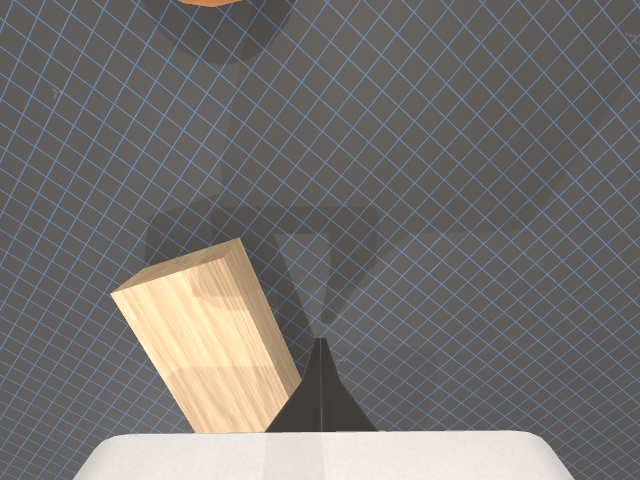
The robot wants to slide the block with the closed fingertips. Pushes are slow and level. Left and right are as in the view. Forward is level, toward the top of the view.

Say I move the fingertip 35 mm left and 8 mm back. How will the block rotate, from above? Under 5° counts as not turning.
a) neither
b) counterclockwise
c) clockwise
a

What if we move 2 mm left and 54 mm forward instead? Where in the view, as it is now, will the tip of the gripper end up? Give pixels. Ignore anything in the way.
[316, 236]
